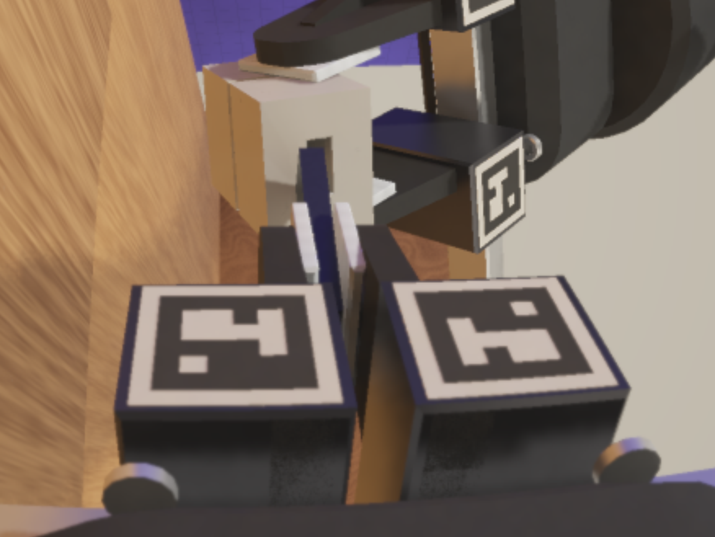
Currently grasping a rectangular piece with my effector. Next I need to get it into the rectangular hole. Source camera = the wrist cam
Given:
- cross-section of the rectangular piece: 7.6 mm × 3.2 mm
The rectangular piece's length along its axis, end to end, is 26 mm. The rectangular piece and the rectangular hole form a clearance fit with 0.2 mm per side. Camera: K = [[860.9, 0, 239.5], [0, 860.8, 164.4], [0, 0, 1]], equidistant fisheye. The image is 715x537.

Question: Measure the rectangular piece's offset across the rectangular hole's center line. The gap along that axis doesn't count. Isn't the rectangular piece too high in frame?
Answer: Yes

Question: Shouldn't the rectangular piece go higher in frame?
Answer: No

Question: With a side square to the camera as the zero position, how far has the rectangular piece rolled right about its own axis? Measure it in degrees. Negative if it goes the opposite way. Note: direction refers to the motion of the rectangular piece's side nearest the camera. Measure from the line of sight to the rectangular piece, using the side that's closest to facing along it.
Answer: 8

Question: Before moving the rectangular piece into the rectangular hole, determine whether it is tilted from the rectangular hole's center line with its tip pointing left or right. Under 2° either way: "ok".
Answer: Right

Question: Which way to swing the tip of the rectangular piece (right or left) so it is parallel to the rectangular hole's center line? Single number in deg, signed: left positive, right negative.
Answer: 14

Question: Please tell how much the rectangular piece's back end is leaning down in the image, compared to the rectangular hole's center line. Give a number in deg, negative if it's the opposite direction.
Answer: 29
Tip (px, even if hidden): (309, 166)
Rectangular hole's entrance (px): (319, 167)
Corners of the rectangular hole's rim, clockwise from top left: (306, 140), (330, 137), (332, 193), (308, 197)
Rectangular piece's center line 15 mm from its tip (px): (318, 256)
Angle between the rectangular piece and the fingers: 20°
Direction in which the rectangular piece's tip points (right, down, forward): [-0.02, -0.71, 0.70]
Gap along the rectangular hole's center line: 2 mm
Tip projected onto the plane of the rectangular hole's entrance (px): (303, 162)
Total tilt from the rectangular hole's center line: 33°
